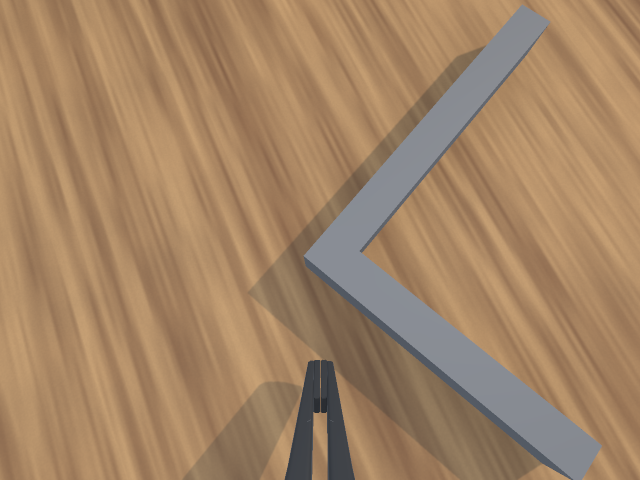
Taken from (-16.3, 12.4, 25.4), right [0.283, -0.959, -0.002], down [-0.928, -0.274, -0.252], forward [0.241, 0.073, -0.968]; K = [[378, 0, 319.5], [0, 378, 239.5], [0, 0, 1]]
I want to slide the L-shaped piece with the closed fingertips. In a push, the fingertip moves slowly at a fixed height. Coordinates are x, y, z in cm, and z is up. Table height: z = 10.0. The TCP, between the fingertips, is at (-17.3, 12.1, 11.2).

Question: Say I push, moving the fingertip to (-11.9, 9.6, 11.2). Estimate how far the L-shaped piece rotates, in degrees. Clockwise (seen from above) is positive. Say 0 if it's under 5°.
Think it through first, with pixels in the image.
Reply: The push goes from (320, 367) to (420, 245).
In the image, it goes mostly up.
The center of mass is at (438, 221).
The push's line passes through the center of mass.
Pushing up, through the center of mass, slides it with almost no turn.
Answer: 0
